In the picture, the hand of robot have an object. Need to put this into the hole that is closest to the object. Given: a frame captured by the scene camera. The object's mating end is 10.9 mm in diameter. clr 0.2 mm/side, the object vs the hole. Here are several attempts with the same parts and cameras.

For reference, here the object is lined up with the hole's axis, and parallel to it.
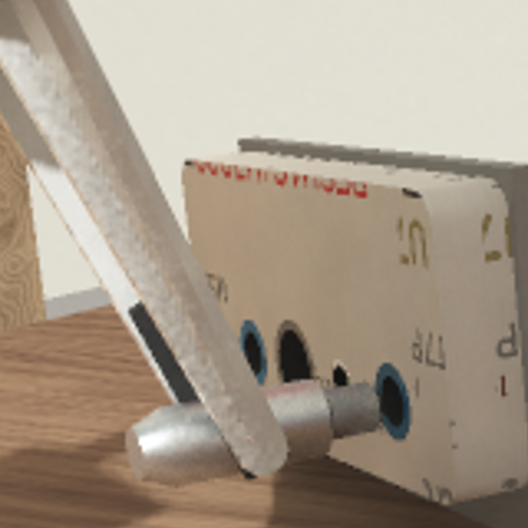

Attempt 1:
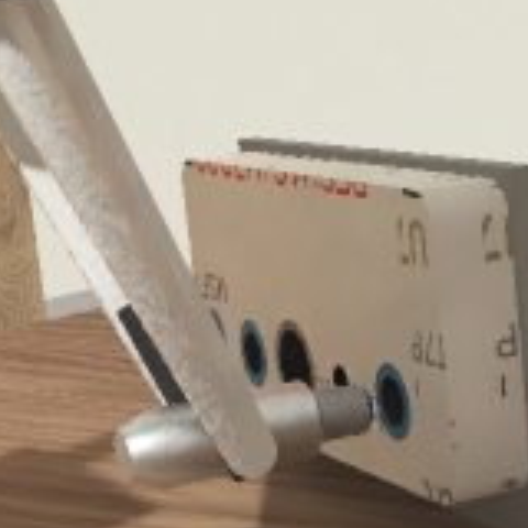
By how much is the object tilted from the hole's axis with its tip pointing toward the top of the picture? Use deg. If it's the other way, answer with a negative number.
0
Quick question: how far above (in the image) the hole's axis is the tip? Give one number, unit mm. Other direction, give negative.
0.0
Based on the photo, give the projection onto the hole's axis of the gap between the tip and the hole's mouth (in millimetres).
6.3 mm

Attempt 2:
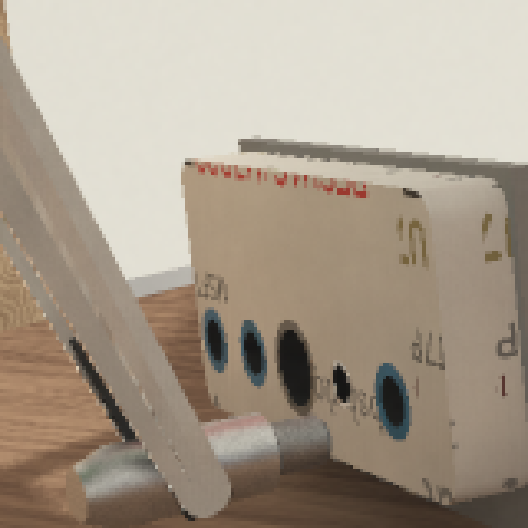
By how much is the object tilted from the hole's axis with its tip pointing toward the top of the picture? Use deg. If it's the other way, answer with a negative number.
1
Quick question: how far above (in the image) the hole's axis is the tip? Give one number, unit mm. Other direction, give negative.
-4.6
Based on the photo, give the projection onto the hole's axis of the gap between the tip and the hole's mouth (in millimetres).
20.2 mm

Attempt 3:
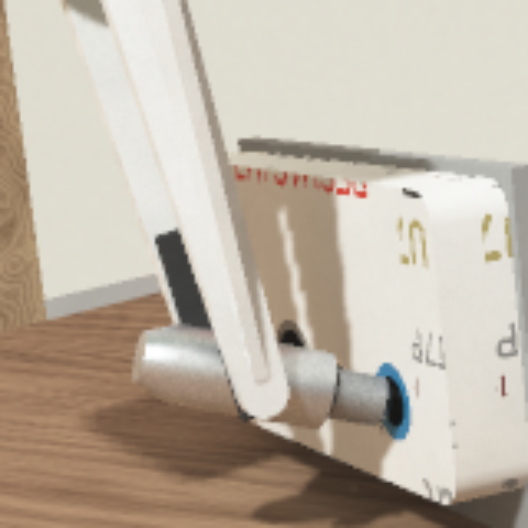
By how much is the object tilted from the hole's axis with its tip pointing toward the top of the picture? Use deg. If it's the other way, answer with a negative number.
-21
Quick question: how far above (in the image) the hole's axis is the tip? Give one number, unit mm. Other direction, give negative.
0.0
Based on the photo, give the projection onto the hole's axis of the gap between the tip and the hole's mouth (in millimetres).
1.5 mm
